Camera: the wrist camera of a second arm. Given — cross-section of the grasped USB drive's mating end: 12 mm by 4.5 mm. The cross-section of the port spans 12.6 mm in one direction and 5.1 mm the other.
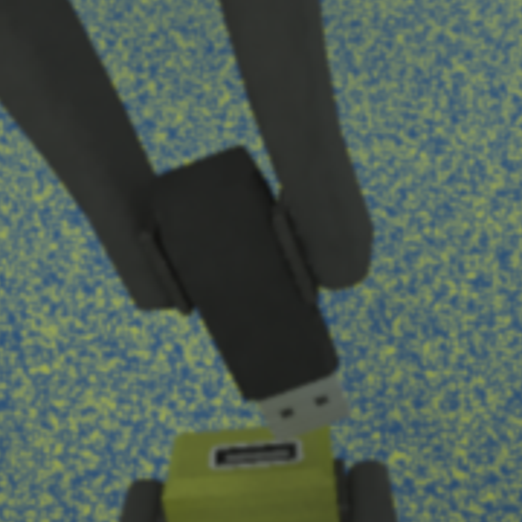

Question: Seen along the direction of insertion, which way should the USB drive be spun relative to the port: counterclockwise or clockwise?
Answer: It should be spun clockwise.

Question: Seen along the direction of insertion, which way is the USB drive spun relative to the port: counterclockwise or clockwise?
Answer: It's spun counterclockwise.

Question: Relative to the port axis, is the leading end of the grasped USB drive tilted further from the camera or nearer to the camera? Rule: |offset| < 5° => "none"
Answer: further

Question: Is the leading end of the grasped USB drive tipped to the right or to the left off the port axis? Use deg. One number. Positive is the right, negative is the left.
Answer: 13

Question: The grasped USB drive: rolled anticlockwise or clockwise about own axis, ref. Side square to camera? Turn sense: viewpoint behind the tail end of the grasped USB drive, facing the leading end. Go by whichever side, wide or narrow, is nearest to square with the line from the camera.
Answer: clockwise

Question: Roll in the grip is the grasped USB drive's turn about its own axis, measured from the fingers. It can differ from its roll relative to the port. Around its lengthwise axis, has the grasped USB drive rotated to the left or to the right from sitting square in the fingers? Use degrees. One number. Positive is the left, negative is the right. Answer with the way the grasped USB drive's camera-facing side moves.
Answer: -20

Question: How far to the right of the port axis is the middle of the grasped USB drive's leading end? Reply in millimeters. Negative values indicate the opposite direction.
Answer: 9.0

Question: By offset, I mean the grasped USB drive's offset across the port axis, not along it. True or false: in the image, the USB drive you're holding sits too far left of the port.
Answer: False

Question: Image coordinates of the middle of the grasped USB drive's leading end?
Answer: [312, 419]

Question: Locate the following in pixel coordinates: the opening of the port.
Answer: [256, 454]

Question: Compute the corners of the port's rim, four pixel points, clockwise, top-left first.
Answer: [215, 448], [297, 441], [298, 459], [213, 466]

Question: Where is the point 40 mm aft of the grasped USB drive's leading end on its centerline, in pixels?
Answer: [220, 221]

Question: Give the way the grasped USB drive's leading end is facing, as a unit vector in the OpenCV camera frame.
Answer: [0.30, 0.82, 0.49]

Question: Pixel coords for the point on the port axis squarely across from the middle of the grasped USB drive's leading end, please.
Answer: [252, 428]

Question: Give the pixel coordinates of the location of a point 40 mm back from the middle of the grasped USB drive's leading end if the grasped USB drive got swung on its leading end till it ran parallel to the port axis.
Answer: [282, 166]

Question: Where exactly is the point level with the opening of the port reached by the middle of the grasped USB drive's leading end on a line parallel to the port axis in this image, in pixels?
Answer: [315, 445]
